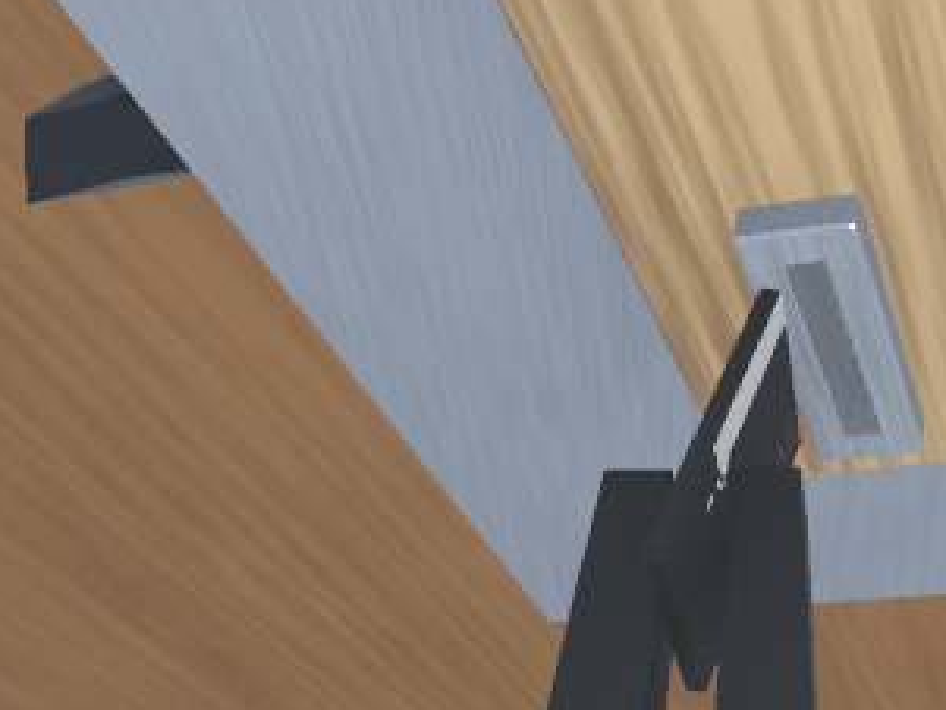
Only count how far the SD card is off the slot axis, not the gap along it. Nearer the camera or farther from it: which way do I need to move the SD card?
Nearer the camera.

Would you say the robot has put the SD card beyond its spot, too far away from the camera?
Yes

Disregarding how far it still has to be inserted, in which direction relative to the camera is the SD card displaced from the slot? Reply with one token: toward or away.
away

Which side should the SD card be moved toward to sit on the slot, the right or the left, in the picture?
right

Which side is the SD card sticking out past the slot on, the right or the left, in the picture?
left

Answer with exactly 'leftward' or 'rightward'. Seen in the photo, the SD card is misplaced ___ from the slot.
leftward

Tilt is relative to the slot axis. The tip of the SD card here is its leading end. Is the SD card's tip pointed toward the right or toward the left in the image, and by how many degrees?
Toward the right, 11°

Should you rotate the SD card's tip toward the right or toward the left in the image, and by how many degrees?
Toward the left, 11°

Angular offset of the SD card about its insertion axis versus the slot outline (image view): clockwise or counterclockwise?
clockwise

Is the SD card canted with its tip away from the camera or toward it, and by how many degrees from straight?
Tip toward the camera, 4°
